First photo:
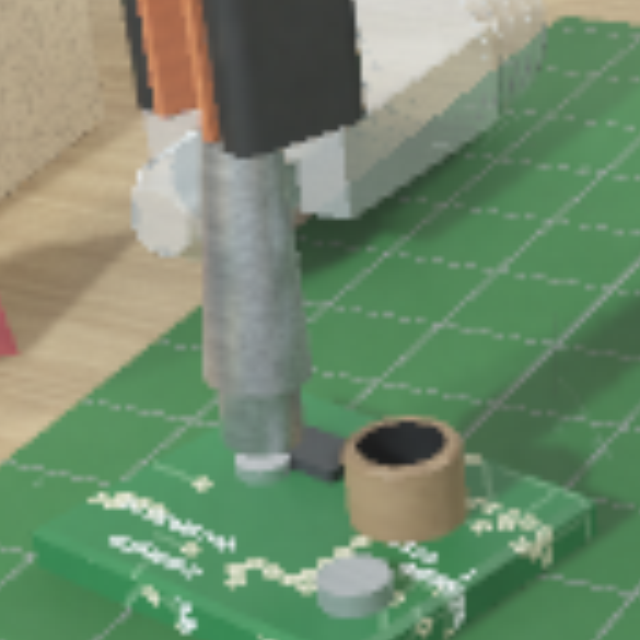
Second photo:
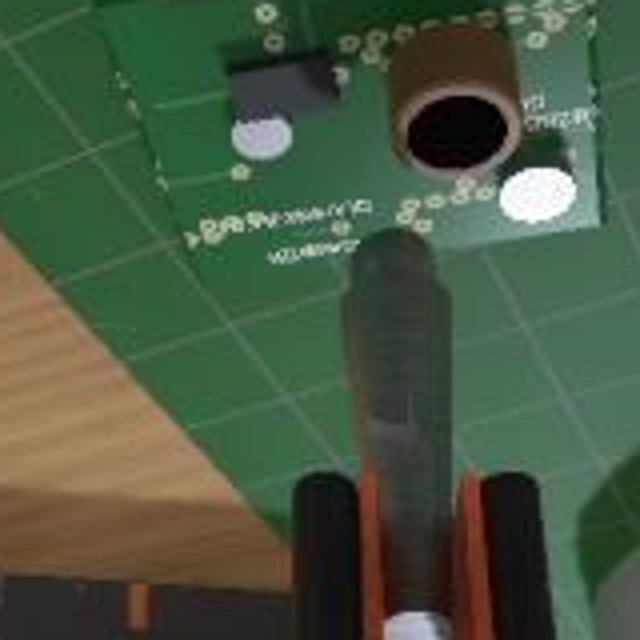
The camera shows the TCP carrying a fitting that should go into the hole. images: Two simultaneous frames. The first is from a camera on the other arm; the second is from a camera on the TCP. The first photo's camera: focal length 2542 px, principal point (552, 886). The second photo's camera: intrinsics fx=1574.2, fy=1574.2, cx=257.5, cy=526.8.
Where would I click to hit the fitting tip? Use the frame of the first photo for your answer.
(263, 438)
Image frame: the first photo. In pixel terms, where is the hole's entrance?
(401, 443)
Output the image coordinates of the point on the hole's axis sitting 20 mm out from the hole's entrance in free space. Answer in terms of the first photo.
(382, 249)
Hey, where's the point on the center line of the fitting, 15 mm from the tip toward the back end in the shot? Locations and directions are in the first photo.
(251, 288)
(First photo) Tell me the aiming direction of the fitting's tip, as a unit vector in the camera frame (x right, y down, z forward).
[0.00, 0.81, 0.59]
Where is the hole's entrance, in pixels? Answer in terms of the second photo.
(456, 133)
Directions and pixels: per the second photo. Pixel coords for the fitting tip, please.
(392, 257)
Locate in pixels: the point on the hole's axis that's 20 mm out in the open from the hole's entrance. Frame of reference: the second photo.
(474, 310)
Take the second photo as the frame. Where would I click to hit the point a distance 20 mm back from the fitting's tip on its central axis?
(402, 423)
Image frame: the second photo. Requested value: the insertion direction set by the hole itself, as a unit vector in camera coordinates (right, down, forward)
[0.00, -0.84, 0.54]
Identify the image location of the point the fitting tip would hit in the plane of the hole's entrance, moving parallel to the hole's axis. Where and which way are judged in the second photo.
(390, 232)
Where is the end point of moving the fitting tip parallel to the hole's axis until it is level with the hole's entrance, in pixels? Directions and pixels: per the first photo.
(267, 468)
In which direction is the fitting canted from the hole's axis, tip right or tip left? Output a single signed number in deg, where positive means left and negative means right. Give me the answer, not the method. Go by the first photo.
3
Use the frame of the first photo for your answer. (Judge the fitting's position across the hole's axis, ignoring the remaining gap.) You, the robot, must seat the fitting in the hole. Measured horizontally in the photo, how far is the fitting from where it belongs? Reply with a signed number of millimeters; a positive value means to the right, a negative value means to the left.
-13.0 mm
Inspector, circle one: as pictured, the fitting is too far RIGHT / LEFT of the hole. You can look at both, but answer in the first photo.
Left
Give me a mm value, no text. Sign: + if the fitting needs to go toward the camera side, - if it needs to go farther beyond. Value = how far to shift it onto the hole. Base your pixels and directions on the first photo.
-2.0
